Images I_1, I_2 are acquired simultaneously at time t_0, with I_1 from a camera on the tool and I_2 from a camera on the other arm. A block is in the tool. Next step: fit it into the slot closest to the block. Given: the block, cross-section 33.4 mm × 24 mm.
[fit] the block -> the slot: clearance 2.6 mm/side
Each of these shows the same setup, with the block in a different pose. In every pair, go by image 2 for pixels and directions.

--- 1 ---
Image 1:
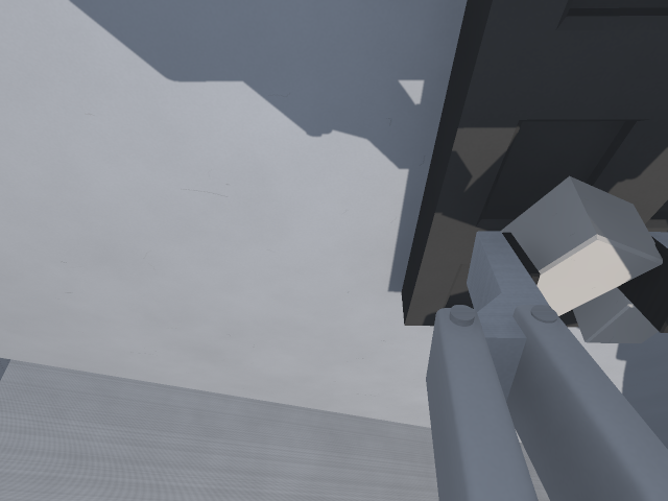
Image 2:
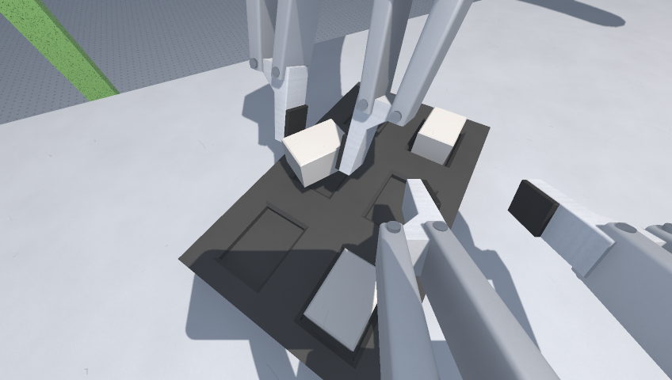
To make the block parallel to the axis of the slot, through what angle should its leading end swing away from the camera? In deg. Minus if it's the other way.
0
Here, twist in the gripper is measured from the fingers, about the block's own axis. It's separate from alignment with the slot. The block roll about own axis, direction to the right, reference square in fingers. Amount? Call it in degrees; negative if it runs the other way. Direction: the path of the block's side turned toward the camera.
-26
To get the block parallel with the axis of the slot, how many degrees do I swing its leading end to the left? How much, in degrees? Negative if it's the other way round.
0
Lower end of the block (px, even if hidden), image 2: [319, 163]
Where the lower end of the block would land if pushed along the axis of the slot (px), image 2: [320, 173]

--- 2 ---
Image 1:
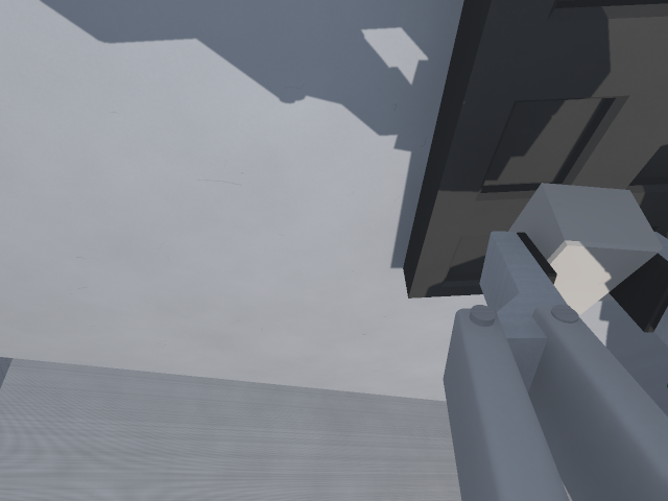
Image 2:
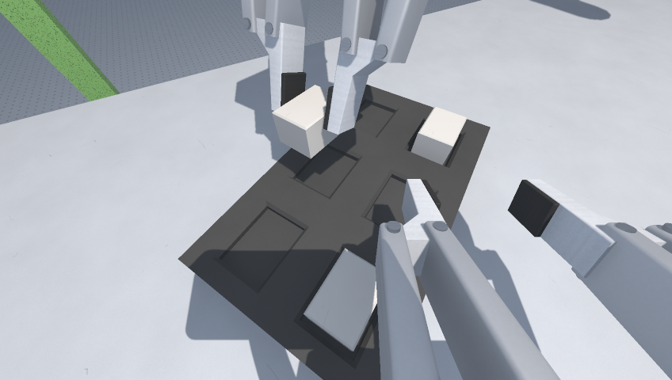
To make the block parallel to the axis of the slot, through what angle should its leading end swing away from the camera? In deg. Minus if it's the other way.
4
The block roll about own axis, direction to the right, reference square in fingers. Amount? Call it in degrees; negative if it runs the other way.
-6
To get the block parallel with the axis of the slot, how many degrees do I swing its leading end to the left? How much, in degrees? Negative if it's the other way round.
2
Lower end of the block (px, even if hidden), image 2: [315, 135]
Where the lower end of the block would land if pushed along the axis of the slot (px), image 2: [318, 164]

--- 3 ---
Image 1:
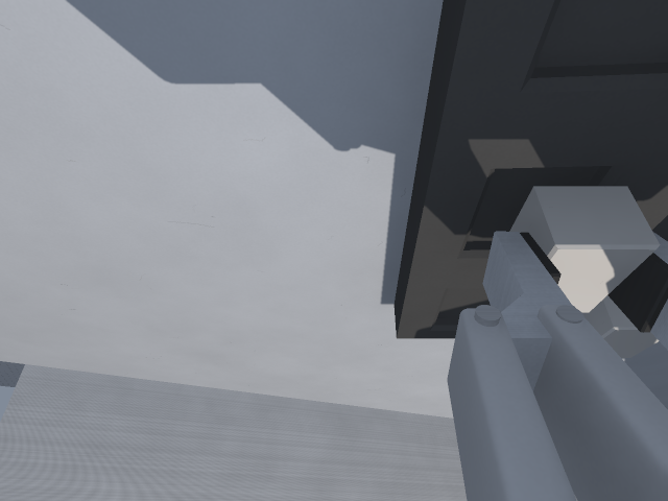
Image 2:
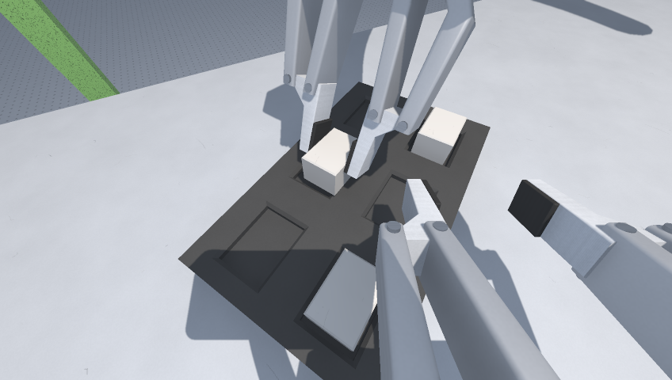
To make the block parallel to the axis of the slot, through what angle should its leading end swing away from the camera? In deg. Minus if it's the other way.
2
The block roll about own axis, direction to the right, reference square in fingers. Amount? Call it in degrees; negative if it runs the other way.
0
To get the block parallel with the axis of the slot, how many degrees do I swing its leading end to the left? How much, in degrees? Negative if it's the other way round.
-1
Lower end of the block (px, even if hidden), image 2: [334, 171]
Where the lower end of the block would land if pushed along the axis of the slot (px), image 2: [334, 172]

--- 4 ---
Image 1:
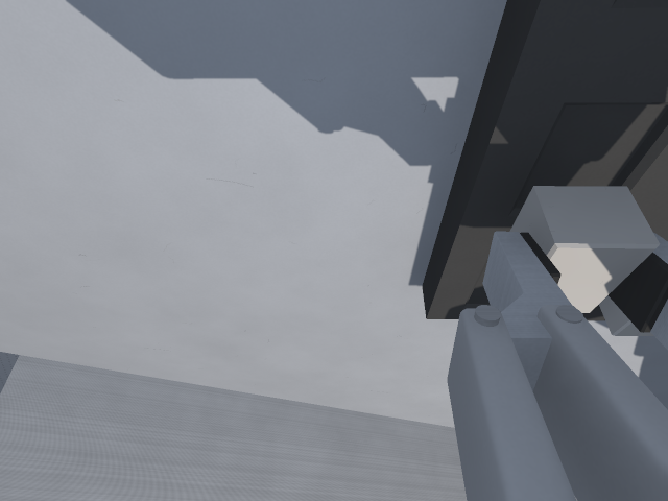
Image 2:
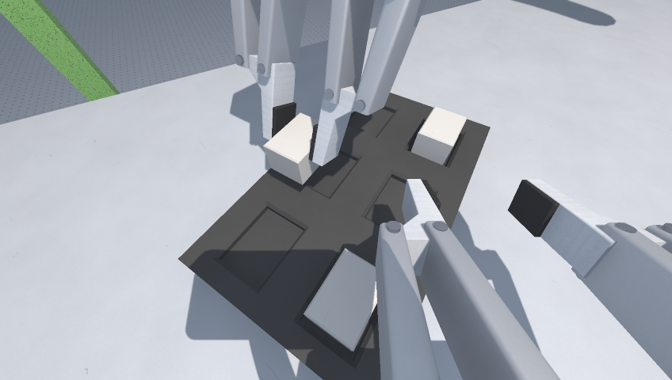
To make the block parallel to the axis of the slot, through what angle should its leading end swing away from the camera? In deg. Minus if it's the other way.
0
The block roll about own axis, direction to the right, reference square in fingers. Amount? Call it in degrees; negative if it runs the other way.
0
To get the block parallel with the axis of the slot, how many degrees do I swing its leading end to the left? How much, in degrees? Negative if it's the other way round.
0
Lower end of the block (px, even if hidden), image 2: [303, 159]
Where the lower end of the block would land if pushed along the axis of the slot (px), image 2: [305, 171]
